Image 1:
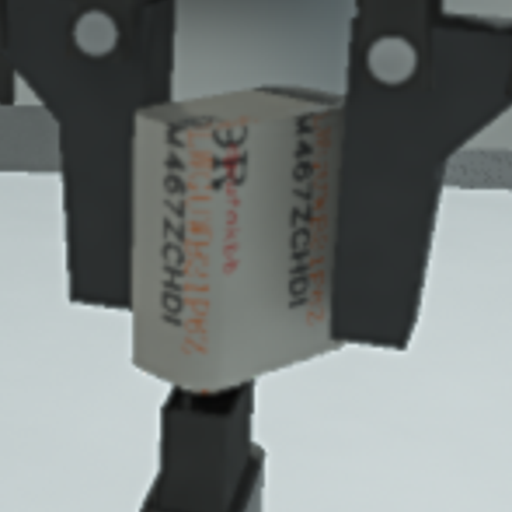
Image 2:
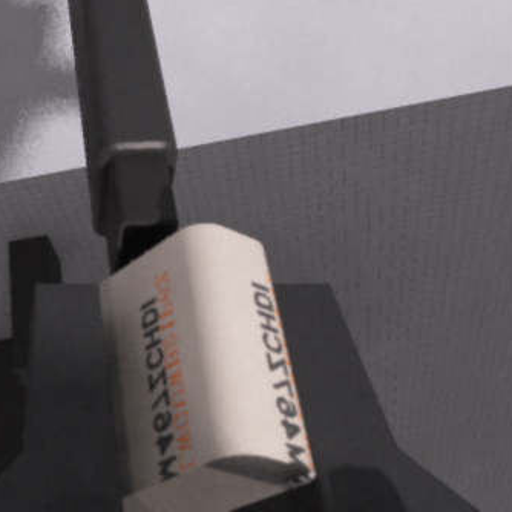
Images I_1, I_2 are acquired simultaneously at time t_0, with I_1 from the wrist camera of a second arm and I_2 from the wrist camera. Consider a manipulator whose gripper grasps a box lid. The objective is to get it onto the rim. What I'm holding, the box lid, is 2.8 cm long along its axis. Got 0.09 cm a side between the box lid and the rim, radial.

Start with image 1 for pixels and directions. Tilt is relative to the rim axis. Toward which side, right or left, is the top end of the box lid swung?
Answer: left

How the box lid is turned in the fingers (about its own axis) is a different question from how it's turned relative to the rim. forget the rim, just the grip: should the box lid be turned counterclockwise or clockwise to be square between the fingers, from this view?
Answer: counterclockwise

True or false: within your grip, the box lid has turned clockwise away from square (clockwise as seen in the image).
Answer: True

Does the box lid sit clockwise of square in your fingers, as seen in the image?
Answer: Yes

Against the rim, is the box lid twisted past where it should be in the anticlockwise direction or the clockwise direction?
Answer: clockwise

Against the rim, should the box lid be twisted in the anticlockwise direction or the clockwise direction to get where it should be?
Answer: anticlockwise

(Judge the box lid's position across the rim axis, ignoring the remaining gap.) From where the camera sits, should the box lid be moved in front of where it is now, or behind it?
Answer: in front

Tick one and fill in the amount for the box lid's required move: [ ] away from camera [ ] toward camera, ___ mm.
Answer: Toward camera, 1 mm

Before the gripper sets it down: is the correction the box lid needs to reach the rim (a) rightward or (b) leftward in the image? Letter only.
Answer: b

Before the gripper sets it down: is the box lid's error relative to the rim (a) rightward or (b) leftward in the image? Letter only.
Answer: a

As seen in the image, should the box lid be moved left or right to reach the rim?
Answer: Left
